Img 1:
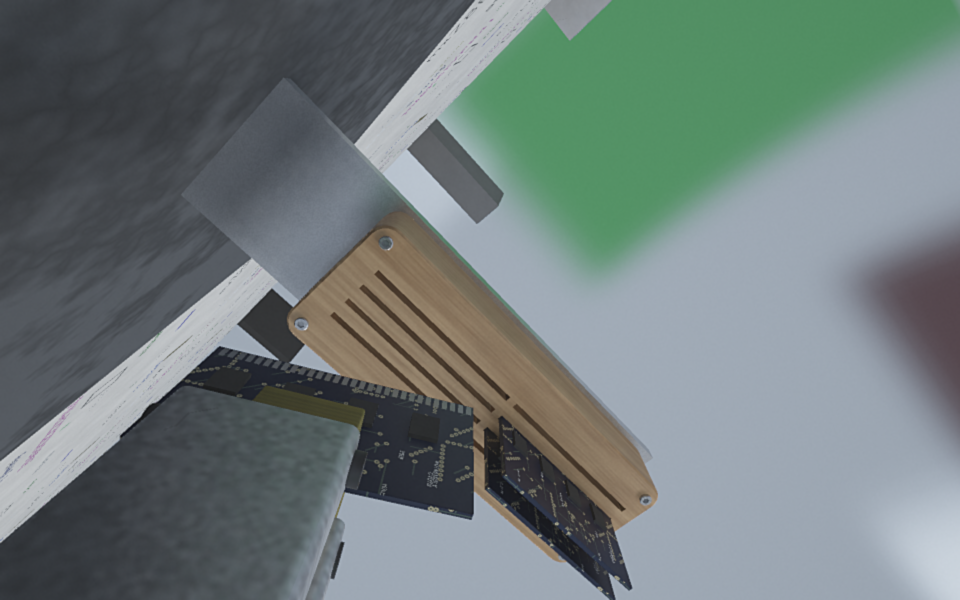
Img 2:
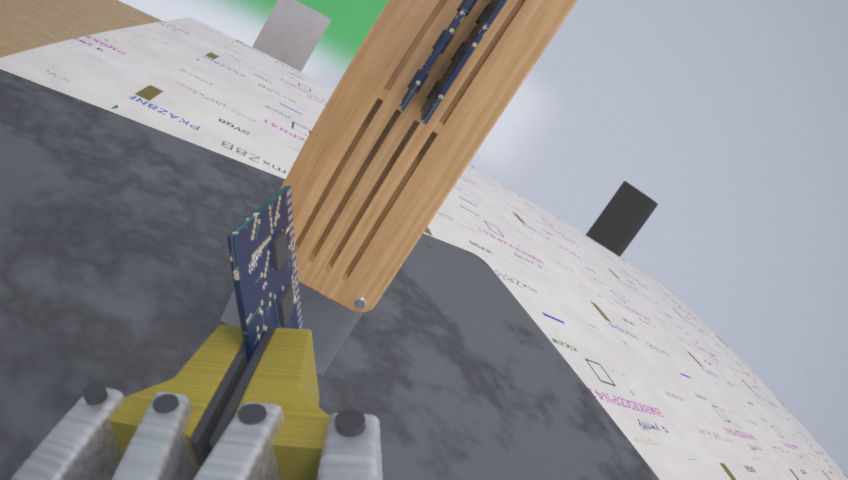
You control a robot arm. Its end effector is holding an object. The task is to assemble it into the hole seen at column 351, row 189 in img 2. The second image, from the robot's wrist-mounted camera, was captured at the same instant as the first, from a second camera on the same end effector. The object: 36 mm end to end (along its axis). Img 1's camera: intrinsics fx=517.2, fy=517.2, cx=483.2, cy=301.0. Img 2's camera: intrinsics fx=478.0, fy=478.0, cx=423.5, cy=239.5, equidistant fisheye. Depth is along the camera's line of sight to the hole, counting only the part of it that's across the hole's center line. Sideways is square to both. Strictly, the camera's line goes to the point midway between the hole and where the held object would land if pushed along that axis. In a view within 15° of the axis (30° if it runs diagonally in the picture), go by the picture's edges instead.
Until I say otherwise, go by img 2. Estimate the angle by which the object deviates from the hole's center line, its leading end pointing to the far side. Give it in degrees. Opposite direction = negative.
+0.1
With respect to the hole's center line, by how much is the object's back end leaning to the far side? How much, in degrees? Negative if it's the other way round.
-0.1
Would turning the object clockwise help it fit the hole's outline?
Yes.
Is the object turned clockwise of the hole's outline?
No.
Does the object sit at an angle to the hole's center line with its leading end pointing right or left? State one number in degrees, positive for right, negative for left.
+1.2
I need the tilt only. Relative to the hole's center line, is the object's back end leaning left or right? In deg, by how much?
1.2 deg left
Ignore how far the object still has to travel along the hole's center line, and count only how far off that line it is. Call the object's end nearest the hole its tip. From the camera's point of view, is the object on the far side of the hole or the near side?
The far side
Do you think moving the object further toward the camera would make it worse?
No
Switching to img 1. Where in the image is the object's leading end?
(349, 380)
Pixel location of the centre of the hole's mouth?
(430, 351)
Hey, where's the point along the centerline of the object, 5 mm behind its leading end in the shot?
(344, 390)
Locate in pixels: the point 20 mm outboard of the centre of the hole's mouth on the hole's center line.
(424, 381)
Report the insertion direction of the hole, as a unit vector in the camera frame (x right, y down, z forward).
[-0.01, -0.35, 0.94]
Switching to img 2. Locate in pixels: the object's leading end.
(297, 299)
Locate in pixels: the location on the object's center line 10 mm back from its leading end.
(287, 317)
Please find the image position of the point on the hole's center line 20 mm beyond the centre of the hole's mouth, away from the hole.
(341, 206)
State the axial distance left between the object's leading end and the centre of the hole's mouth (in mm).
44.3
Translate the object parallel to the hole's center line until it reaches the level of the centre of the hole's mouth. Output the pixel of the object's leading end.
(327, 240)
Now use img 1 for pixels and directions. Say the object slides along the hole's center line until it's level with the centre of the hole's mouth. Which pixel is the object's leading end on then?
(382, 312)
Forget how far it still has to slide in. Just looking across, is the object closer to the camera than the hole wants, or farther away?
closer
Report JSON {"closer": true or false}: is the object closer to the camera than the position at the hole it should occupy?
{"closer": true}
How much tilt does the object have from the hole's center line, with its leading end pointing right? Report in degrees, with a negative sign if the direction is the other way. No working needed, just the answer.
-0.6
